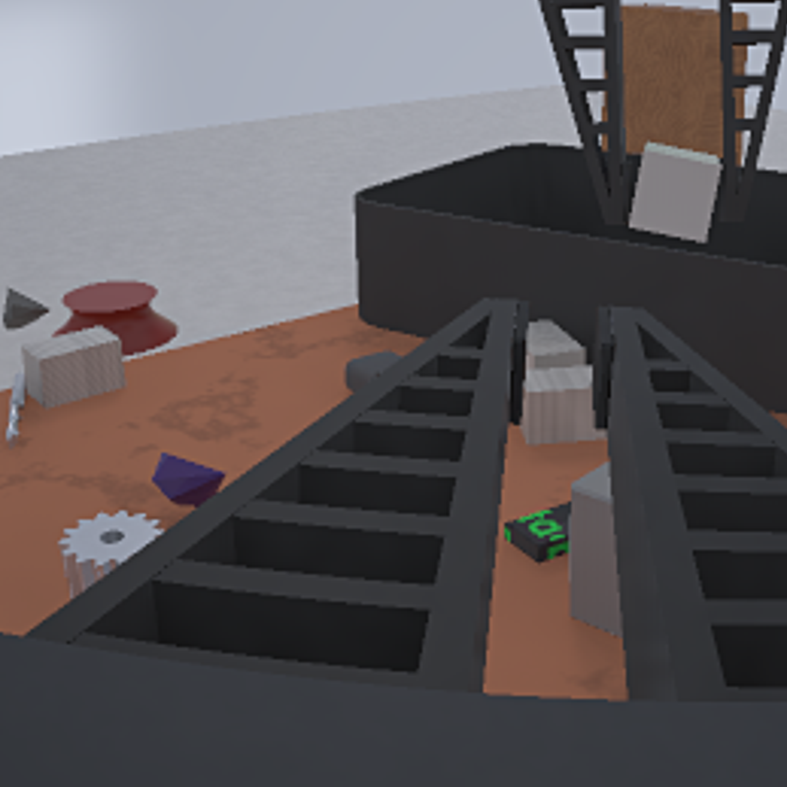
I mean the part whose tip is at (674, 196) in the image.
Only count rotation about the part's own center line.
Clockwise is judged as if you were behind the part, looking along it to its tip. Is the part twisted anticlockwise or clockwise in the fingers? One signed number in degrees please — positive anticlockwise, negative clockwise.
13

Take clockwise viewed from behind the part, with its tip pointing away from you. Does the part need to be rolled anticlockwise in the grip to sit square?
no

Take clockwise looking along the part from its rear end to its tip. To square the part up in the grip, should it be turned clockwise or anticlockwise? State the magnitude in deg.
clockwise, 13°
